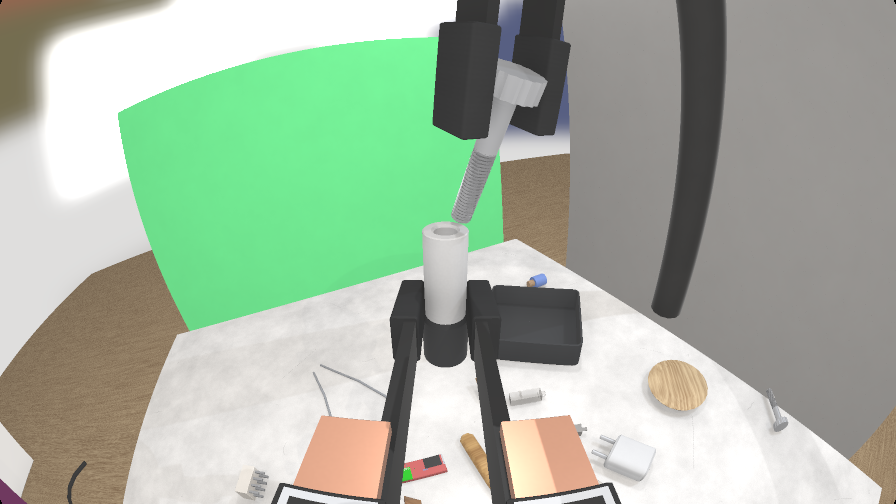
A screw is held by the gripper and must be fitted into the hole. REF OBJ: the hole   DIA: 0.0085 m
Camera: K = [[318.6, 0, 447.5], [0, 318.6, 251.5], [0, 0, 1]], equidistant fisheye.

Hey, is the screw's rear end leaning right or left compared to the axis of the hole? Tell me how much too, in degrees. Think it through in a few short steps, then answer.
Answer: Tip at (460,216)
50 mm back along its center line: (506,92)
If it were straight, that would be at (463,79)
The difference has a component of 39.2 px right
At about 3.22 px/mm, that's 39.2 / 3.22 = 12.2 mm
Its rear end leans asin(12.2 / 50) = 14° that way, so its tip points left
=> right, 14 degrees
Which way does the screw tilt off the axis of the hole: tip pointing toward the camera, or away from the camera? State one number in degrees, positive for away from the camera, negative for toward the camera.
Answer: 21
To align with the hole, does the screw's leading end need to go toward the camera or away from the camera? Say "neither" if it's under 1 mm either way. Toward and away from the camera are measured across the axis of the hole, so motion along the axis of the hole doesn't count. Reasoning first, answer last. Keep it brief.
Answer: Tip at (460,216), hole at (445,229)
Gap along the axis ≈ 1.7 mm
Pushed straight in, it lands at (460,221)
Its miss has a component of 8.8 px away from the camera
Scale that way ≈ 1.04 px/mm
Offset = 8.8 / 1.04 = 8.5 mm
=> toward
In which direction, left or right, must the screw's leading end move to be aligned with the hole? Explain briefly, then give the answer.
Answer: Tip at (460,216), hole at (445,229)
Gap along the axis ≈ 1.7 mm
Pushed straight in, it lands at (460,221)
Its miss has a component of 15.3 px right
Scale that way ≈ 2.76 px/mm
Offset = 15.3 / 2.76 = 5.5 mm
=> left
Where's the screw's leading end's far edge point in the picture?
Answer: (461,210)
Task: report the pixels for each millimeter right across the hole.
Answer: 2.9
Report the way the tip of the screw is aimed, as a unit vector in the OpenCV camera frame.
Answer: [-0.24, 0.65, 0.72]
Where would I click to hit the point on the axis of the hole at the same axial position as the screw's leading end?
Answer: (445,225)
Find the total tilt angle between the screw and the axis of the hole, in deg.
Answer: 25 degrees
